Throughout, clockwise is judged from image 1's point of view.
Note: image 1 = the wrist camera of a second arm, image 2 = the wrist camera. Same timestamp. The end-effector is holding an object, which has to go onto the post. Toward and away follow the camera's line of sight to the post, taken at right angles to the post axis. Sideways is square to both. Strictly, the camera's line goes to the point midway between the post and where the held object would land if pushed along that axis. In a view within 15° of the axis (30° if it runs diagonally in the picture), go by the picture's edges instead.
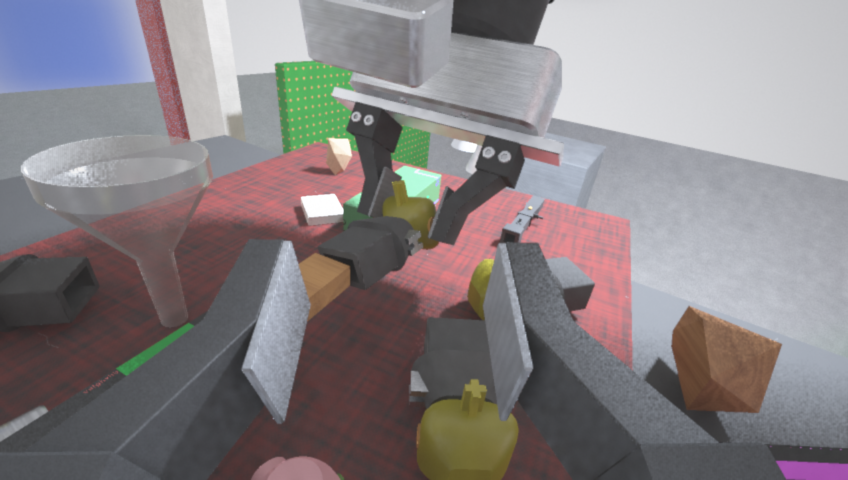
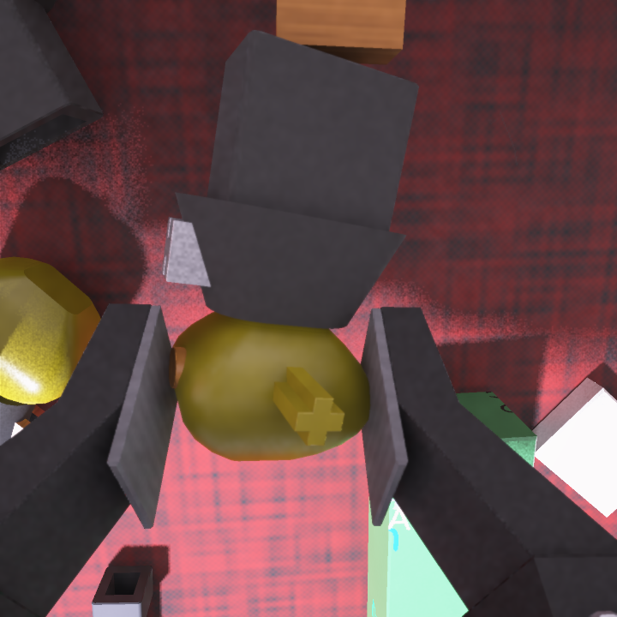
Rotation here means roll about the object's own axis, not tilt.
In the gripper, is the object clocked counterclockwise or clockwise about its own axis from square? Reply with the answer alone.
Counterclockwise
